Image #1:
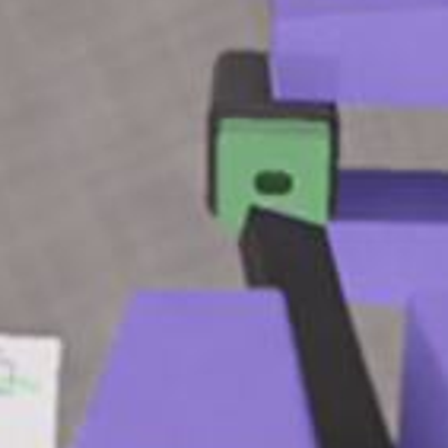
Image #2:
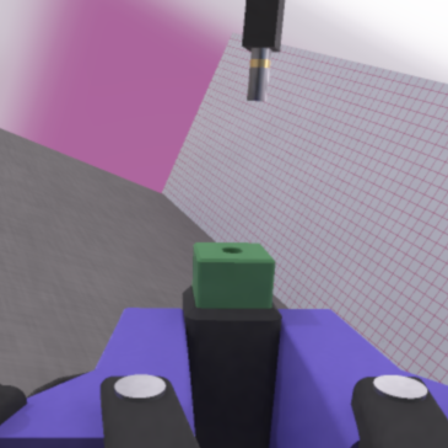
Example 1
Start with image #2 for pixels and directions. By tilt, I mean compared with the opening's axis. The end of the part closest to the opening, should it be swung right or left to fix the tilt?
It should be swung right.
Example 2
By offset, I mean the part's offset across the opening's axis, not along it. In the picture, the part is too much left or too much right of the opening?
Too much right
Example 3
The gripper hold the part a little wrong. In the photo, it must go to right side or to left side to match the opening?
Left side
